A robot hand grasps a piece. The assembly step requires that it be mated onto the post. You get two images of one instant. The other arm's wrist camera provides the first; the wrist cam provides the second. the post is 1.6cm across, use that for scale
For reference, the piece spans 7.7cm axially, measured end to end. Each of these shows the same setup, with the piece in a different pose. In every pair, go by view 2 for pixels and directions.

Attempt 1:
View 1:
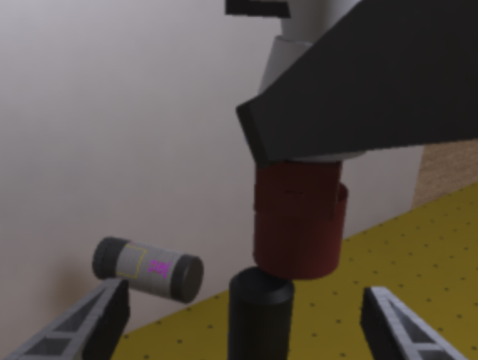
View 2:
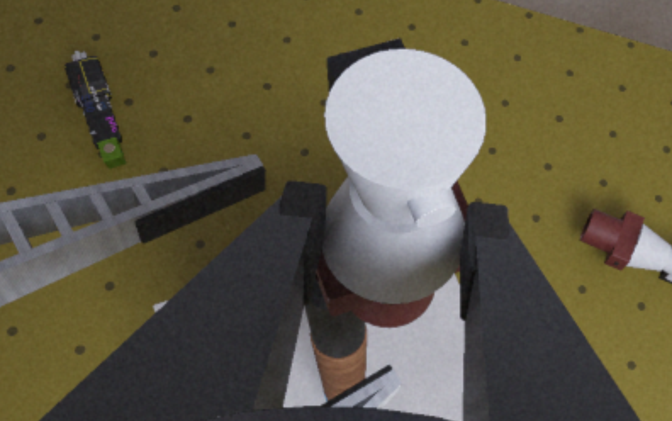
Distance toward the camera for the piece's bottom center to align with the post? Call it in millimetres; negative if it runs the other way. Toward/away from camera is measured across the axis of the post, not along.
-2.1

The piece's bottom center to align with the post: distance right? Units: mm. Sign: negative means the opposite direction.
-13.1

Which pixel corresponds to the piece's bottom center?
[388, 282]

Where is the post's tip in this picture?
[332, 274]

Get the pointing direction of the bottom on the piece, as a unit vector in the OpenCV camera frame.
[-0.13, 0.39, 0.91]

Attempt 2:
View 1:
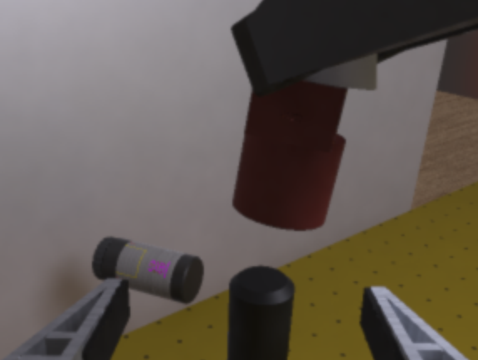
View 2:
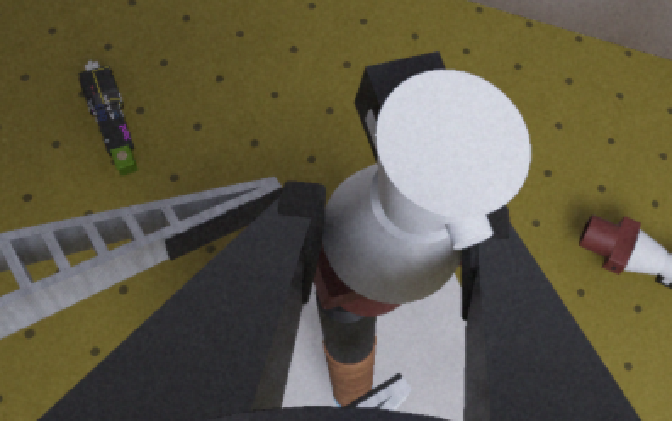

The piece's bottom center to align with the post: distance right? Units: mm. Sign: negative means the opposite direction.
-5.5

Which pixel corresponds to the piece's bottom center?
[369, 270]

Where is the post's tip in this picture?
[346, 289]

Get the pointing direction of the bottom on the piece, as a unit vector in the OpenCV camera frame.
[-0.28, 0.30, 0.91]

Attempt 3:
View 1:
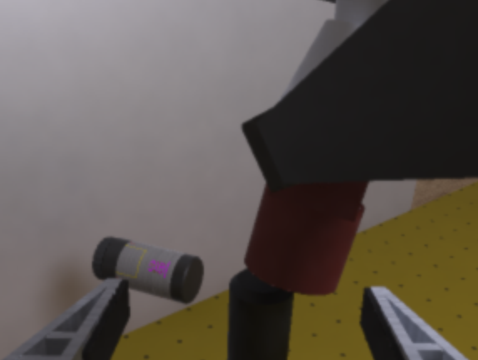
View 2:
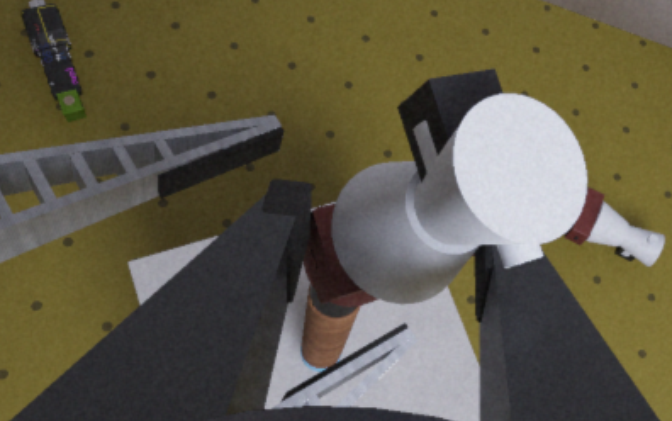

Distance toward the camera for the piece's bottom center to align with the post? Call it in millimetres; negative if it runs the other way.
-7.5

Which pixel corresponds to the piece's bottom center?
[349, 259]

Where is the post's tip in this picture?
[351, 235]

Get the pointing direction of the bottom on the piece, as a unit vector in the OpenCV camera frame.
[-0.47, 0.22, 0.85]

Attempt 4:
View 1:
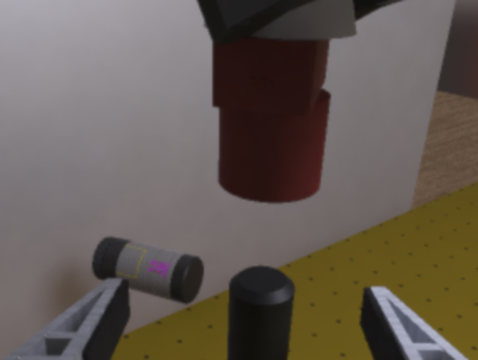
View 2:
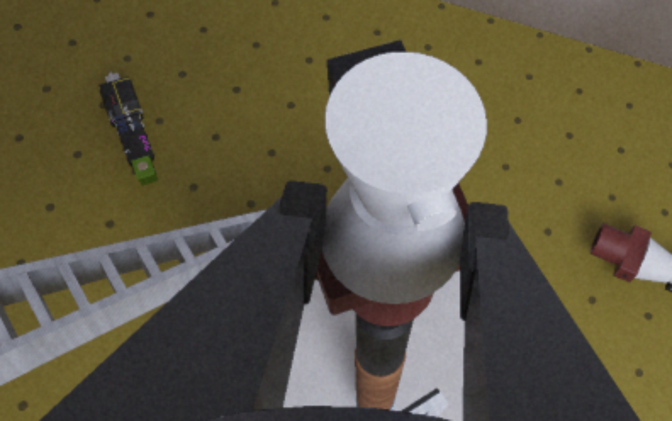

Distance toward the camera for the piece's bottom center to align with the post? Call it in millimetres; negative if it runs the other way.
0.0

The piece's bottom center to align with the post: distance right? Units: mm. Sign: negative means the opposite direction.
0.0

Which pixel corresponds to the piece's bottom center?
[388, 280]

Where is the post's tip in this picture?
[385, 308]

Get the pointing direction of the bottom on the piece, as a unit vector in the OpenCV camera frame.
[-0.13, 0.37, 0.92]

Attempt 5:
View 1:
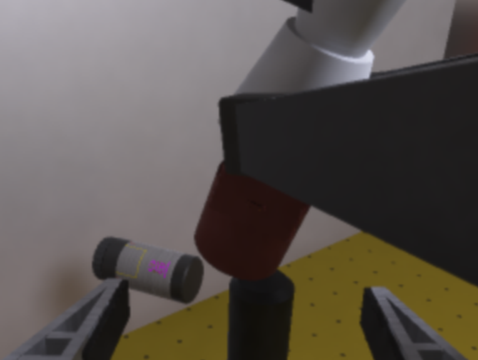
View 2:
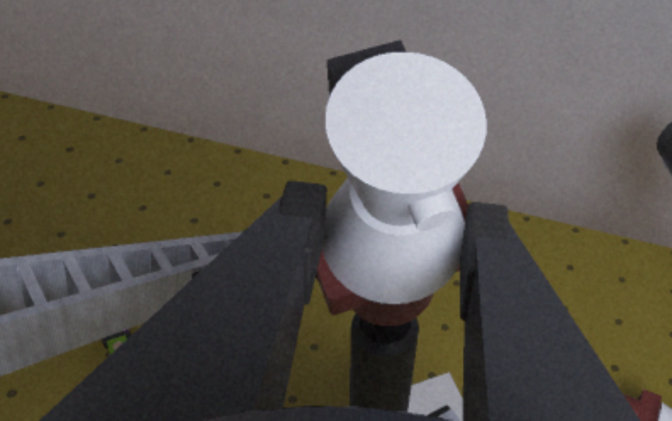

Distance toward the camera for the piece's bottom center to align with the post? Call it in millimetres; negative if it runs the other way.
7.8

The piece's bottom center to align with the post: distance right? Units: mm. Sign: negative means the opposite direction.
0.0

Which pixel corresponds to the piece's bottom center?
[388, 280]

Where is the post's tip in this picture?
[385, 322]

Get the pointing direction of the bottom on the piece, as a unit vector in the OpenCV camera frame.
[-0.13, 0.37, 0.92]

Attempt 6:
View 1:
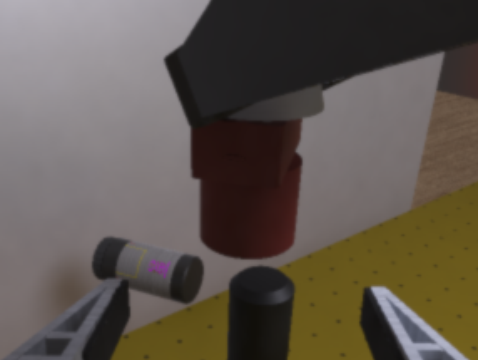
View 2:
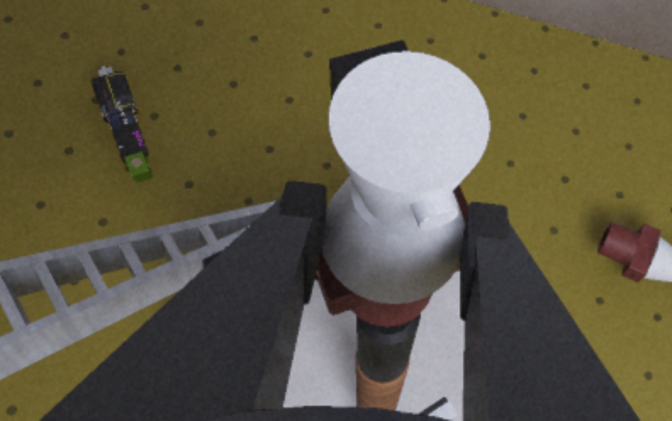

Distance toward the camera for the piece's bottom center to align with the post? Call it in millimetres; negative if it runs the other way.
4.3

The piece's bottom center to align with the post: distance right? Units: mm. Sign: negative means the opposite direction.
1.3

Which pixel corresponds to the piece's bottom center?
[387, 280]

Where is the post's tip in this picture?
[389, 310]

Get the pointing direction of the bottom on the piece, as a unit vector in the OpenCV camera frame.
[-0.14, 0.38, 0.92]
